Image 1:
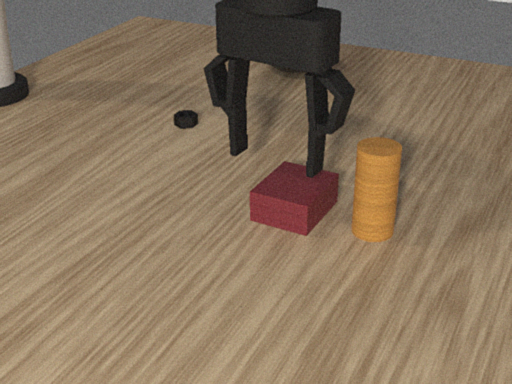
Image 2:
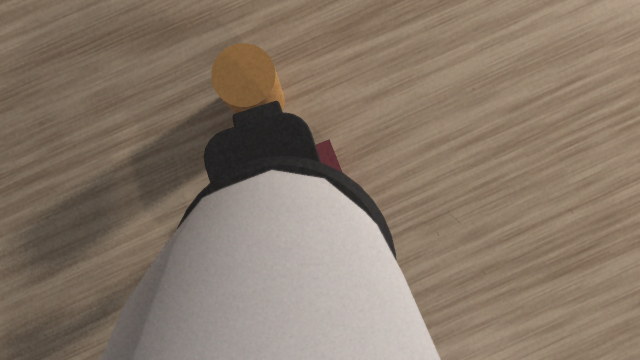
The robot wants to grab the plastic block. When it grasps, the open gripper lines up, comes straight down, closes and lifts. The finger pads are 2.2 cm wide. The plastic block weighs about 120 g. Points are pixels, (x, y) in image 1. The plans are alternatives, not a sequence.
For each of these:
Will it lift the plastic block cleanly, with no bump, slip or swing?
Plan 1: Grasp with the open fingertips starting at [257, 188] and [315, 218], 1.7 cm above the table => Yes.
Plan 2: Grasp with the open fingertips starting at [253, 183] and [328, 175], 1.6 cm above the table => No.
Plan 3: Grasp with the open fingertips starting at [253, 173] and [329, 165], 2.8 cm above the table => No.
